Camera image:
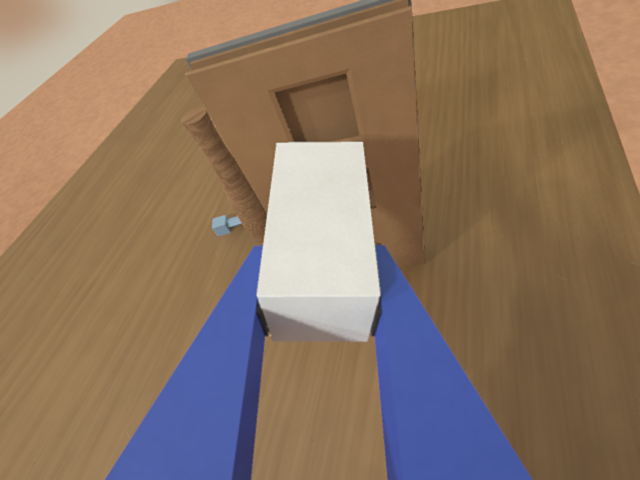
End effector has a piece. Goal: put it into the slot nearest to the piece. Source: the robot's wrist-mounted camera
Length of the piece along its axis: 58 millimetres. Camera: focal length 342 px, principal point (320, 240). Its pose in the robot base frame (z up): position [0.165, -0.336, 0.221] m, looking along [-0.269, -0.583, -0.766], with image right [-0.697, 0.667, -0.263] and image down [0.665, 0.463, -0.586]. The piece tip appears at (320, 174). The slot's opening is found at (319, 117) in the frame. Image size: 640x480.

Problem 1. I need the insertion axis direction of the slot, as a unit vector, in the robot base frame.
[-0.70, -0.72, 0.00]
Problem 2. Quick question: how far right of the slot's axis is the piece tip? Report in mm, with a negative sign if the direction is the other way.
1
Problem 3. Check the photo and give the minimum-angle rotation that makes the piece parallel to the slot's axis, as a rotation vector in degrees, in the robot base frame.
[0, 0, 0]
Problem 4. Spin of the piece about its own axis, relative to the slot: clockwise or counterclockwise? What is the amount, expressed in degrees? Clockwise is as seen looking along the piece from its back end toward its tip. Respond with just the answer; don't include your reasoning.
Clockwise, 14 deg
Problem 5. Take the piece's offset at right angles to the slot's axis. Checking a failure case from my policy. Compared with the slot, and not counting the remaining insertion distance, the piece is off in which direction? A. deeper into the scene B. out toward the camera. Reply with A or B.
B
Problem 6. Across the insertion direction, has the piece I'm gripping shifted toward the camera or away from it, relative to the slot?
It has shifted toward the camera.
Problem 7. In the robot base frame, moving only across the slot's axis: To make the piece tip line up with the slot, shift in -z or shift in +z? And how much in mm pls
-z, 1 mm
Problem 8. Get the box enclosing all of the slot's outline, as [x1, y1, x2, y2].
[273, 74, 359, 151]
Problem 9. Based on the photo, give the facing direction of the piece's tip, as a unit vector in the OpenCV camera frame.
[0.00, -0.80, 0.61]
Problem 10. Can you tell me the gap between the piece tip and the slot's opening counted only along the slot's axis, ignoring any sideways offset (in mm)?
39 mm
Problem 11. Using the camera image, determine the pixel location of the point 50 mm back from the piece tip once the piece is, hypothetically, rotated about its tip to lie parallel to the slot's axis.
(319, 295)
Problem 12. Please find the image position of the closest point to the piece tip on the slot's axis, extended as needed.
(318, 177)
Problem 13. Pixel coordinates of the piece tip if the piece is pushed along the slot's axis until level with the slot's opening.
(320, 114)
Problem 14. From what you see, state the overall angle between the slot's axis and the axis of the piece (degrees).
0 deg
